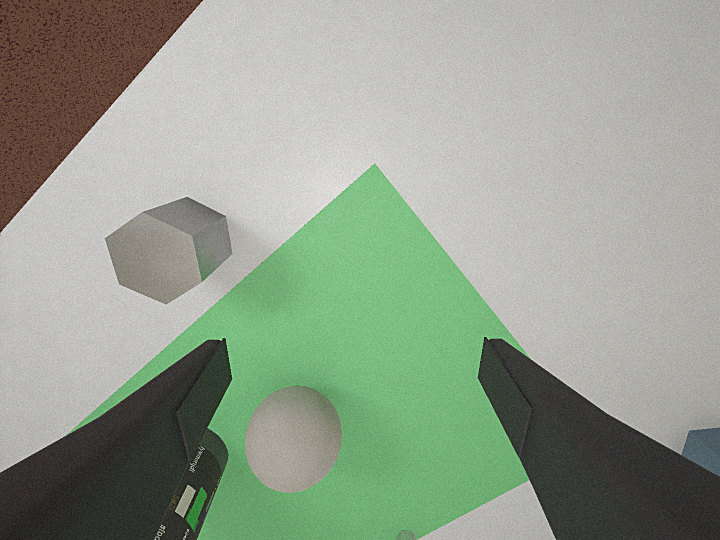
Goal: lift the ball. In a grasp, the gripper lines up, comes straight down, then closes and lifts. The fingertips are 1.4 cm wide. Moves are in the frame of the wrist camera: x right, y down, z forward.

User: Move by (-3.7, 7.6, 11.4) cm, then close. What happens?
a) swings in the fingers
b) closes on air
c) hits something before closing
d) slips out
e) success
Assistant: e
